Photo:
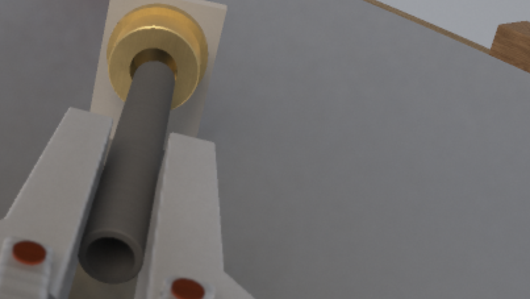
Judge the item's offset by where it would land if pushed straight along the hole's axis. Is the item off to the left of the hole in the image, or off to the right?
It's off to the right.

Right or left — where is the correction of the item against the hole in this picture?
Left

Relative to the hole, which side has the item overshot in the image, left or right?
Right

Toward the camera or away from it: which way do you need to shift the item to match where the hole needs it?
Toward

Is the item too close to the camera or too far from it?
Too far

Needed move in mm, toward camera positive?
2 mm
